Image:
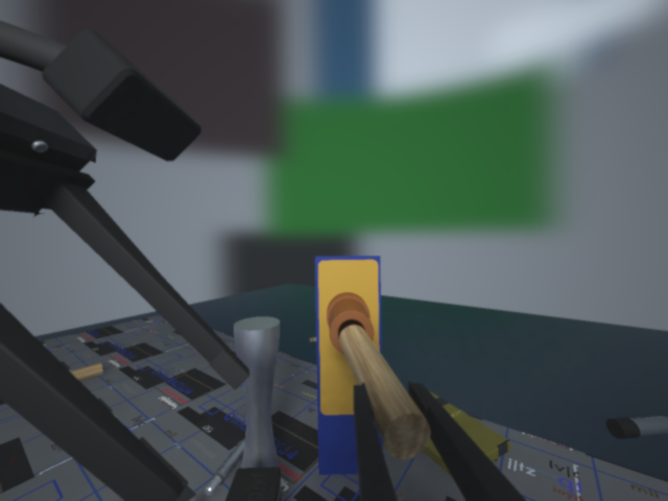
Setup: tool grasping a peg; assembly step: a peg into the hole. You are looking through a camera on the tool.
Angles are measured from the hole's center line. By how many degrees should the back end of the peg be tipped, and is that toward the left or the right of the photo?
9°, toward the left.
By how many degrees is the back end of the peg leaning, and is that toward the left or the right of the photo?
9°, toward the right.
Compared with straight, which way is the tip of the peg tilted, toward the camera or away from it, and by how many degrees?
Toward the camera, 7°
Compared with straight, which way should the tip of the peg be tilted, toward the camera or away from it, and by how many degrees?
Away from the camera, 7°
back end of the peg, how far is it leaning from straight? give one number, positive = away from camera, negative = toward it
+7°
